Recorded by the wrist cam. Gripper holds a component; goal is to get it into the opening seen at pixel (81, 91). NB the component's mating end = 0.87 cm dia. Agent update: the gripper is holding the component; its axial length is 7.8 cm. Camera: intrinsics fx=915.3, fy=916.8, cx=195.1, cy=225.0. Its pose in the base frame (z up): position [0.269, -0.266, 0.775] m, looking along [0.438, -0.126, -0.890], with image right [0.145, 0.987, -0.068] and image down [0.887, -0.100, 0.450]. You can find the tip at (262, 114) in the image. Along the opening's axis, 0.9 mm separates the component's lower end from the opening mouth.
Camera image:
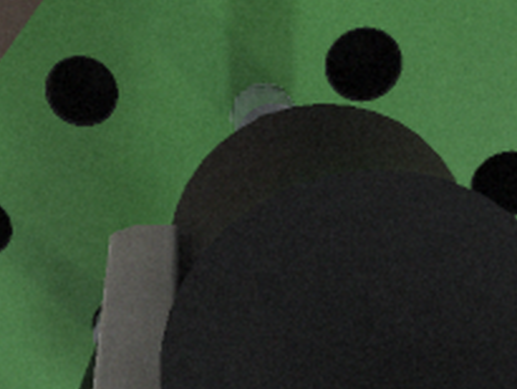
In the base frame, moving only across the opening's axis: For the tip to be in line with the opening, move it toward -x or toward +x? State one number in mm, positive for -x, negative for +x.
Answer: 5.9
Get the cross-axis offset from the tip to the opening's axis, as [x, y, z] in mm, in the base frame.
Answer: [-5.9, -24.2, 0.0]
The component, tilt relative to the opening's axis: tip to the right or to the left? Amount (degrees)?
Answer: left, 1°
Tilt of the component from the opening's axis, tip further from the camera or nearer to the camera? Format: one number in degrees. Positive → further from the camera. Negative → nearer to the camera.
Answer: 10
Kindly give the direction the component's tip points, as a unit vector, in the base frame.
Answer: [0.16, -0.09, -0.98]
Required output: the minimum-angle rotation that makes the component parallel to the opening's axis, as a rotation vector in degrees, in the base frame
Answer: [5, 9, 0]
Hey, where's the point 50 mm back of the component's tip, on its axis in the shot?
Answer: (306, 222)
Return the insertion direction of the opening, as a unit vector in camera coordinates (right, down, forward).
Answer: [0.07, -0.45, 0.89]
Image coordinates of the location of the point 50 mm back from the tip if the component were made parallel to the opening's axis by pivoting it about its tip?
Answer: (261, 312)
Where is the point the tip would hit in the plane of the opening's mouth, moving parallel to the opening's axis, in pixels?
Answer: (262, 112)
